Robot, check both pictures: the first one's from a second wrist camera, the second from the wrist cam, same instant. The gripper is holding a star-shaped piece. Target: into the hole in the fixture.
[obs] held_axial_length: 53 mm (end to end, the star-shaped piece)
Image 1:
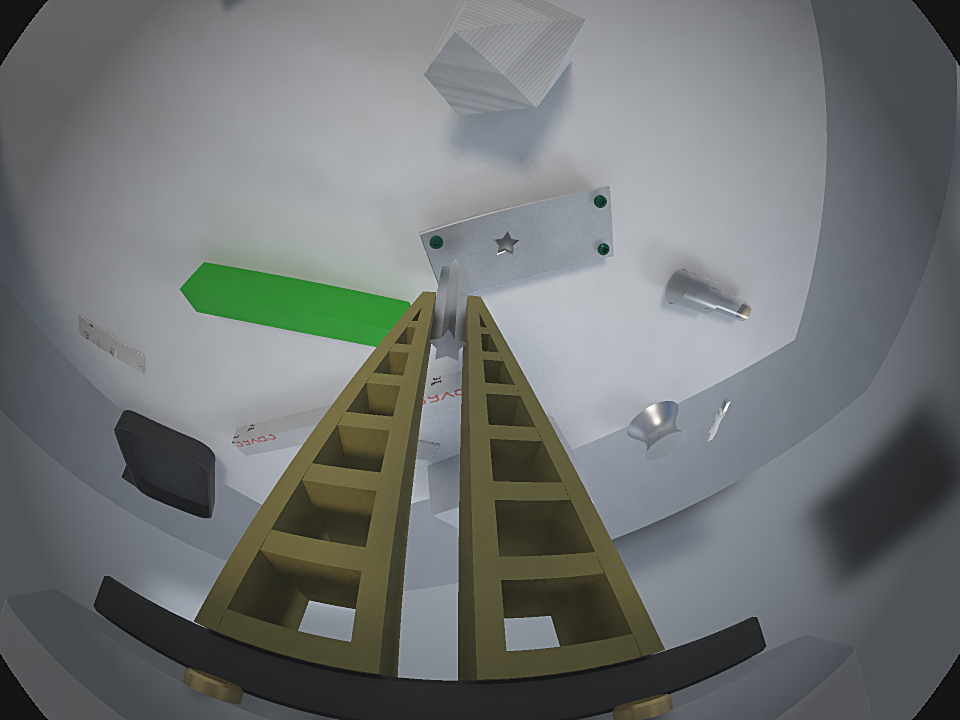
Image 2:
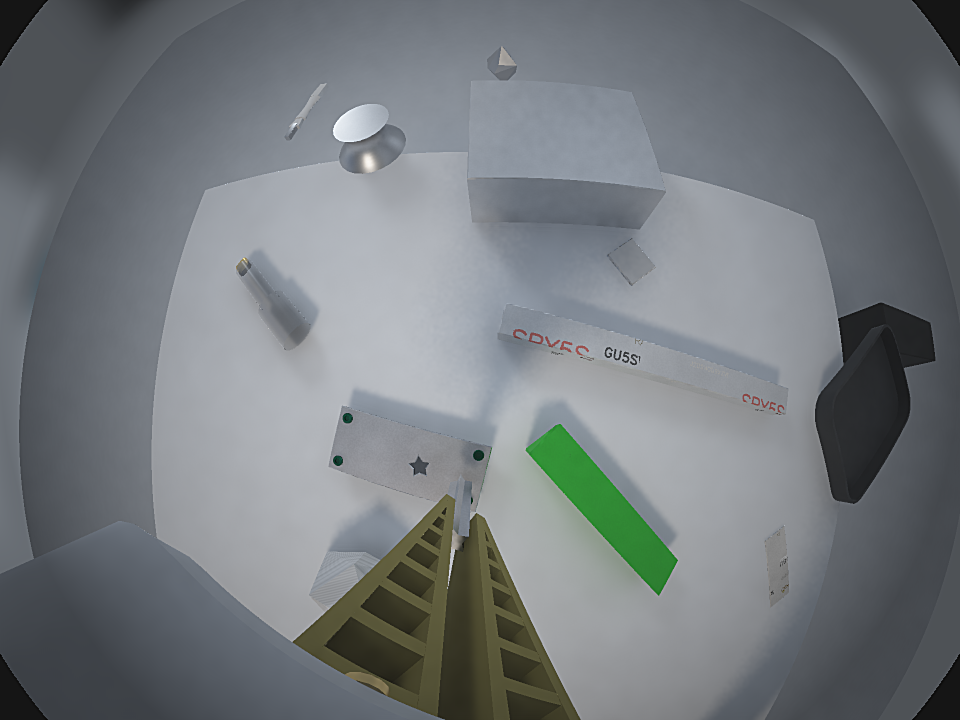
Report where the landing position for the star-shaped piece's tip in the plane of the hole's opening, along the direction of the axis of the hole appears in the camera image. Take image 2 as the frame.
[463, 480]

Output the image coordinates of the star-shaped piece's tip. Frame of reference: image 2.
[461, 485]

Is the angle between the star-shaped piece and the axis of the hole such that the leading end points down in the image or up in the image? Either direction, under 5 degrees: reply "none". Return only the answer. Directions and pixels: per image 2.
Up

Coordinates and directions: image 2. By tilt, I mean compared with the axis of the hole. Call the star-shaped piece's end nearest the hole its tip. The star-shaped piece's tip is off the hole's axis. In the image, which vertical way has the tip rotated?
Up

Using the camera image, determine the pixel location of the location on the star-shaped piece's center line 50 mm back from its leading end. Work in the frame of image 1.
[448, 340]

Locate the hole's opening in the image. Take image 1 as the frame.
[506, 244]

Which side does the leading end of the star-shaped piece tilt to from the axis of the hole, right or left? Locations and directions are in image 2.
Left

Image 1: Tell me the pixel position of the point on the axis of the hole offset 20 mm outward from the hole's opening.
[517, 266]

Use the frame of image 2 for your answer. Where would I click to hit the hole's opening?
[419, 466]

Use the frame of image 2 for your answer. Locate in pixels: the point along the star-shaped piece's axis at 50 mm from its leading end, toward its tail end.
[453, 537]

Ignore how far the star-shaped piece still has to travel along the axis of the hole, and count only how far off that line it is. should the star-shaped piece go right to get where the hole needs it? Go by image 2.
no

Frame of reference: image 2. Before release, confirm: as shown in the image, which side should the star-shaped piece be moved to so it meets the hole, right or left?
Left

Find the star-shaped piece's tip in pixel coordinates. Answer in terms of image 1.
[454, 271]

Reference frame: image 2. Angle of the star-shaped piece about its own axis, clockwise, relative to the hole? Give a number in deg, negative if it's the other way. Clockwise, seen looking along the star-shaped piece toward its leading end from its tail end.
2

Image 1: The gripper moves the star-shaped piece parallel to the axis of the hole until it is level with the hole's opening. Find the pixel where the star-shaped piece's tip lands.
[452, 257]

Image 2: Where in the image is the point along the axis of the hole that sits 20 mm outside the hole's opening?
[409, 472]

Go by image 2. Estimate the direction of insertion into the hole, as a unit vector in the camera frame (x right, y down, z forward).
[0.04, 0.16, 0.99]

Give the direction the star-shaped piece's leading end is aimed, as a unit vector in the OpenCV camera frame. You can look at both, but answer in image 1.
[-0.03, -0.58, 0.81]

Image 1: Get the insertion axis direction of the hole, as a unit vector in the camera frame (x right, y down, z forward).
[-0.14, -0.67, 0.73]

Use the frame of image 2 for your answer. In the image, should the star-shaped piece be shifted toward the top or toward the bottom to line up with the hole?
Toward the top

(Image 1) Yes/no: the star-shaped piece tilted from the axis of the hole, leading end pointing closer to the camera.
No

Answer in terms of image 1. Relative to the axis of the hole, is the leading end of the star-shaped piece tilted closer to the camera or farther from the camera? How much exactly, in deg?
Farther, 9 degrees
